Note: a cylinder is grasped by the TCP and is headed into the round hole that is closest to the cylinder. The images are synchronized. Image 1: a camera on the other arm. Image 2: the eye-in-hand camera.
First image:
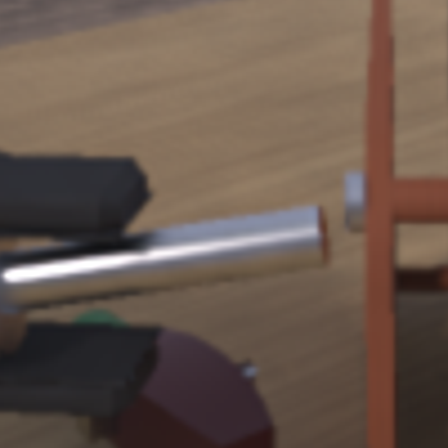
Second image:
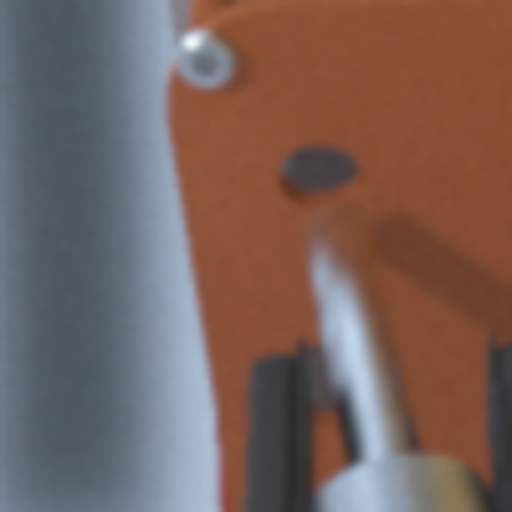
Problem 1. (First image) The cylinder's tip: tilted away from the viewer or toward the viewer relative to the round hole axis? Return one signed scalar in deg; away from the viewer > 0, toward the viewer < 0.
-5

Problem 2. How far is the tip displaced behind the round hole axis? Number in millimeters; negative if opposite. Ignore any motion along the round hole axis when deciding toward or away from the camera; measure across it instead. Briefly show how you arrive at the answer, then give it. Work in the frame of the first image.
The first image: tip at (323, 236), round hole at (369, 232)
The second image: tip at (334, 226), round hole at (319, 177)
Let g be the gap along the axis, d the offset away from the first image's camera, and s the offset downward in the first image
s ≈ 0.4 mm
In the first image it looks 5.4 mm out along the axis: 1.0 g - 0.02 d = 5.4
In the second image it looks 5.6 mm out along the axis: 0.64 g + 0.68 d - 0.36 s = 5.6
Solving: g = 5.5 mm, d = 3.3 mm
So: 3.3

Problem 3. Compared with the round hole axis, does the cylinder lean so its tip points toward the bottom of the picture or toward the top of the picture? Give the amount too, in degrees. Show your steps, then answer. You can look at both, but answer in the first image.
Tip at (323, 236)
30 mm back along its center line: (79, 271)
If it were straight, that would be at (72, 241)
The difference has a component of 30.6 px toward the bottom of the picture
At about 8.37 px/mm, that's 30.6 / 8.37 = 3.7 mm
Its tail end leans asin(3.7 / 30) = 7° that way, so its tip points toward the top of the picture
So: up, 7°

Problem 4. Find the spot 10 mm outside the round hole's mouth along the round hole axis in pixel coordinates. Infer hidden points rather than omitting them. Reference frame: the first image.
(284, 234)

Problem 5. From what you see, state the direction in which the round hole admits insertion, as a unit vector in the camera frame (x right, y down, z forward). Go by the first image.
[1.00, -0.01, 0.06]

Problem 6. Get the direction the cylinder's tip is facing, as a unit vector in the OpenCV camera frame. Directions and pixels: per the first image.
[0.99, -0.15, -0.01]

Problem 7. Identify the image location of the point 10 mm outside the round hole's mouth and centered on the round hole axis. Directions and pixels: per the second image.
(318, 235)

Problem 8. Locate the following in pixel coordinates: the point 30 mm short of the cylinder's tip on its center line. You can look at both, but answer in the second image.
(379, 433)

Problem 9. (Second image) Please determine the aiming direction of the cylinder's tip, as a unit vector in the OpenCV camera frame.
[-0.16, -0.63, 0.76]

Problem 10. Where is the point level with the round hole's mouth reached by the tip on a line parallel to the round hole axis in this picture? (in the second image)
(335, 195)

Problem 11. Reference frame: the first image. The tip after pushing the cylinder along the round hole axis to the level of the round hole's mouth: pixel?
(369, 235)

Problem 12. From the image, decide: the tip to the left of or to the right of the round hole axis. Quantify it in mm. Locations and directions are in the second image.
right, 1.8 mm

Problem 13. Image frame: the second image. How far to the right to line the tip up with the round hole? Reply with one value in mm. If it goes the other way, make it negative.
-1.8

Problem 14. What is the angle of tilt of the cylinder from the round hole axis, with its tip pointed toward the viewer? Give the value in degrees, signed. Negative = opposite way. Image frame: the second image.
1

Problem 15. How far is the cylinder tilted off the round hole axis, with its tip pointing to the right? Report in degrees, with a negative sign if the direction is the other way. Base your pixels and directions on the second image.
-9

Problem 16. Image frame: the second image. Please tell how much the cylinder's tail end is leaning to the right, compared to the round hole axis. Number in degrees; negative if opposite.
9
